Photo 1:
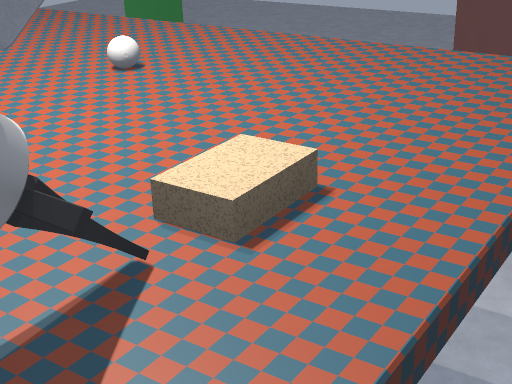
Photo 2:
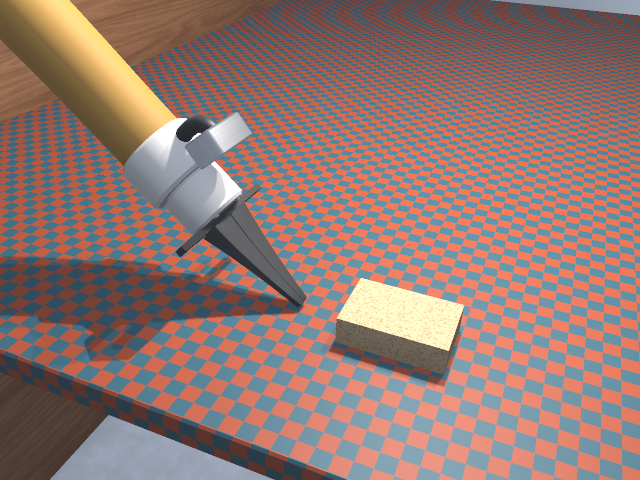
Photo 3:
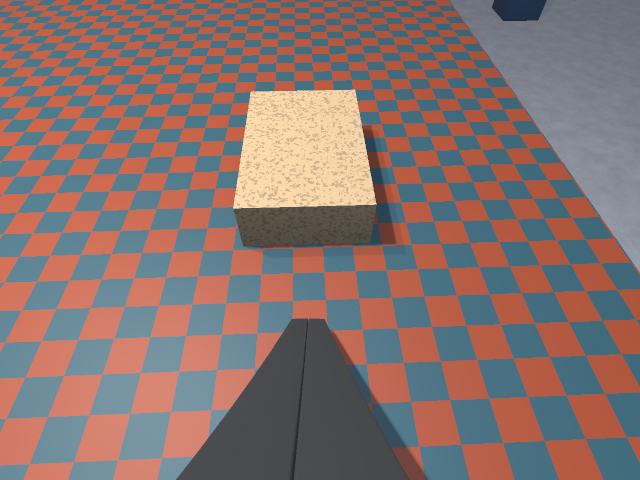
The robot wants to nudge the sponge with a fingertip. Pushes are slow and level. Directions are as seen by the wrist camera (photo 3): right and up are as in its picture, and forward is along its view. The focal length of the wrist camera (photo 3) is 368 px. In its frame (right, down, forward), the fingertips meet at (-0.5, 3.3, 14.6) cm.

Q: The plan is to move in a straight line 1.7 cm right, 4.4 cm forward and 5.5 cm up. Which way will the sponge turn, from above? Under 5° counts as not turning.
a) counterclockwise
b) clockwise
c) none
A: a
